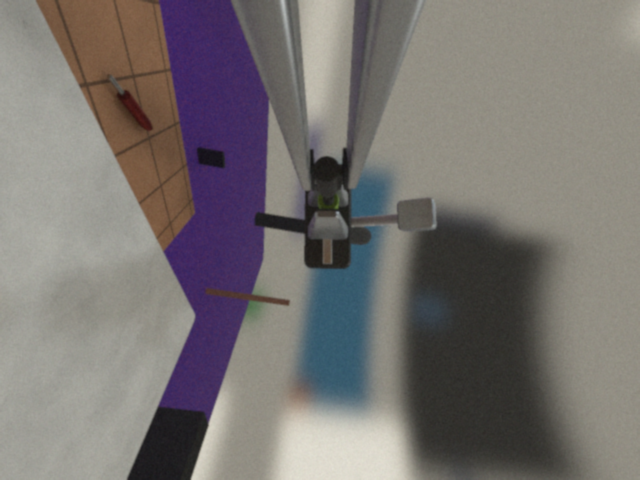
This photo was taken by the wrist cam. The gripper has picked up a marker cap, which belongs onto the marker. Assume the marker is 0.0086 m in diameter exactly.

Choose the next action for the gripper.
It's lined up and straight, so guide it straight on.
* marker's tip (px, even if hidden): (328, 192)
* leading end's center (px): (327, 187)
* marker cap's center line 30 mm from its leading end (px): (326, 171)
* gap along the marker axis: 11.6 mm
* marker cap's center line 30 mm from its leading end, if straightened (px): (327, 169)
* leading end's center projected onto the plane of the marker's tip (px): (327, 192)
